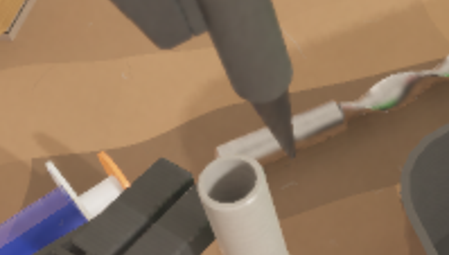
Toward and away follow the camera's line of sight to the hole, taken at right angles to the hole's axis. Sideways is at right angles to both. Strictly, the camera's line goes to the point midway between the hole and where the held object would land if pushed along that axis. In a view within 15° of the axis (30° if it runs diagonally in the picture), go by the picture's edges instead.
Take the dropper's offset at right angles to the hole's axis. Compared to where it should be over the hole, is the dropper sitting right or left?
right

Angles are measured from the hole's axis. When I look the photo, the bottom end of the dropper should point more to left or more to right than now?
left

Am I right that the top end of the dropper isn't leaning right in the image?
Yes

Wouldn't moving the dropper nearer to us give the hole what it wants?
Yes

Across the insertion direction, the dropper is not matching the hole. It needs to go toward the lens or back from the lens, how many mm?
Toward the lens, 1 mm.

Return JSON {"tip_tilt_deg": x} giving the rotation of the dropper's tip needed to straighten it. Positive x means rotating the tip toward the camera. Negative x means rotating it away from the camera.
{"tip_tilt_deg": 12}

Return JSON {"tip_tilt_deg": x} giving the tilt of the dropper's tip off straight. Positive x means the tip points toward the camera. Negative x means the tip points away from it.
{"tip_tilt_deg": -12}

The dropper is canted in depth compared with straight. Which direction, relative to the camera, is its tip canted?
Away from the camera
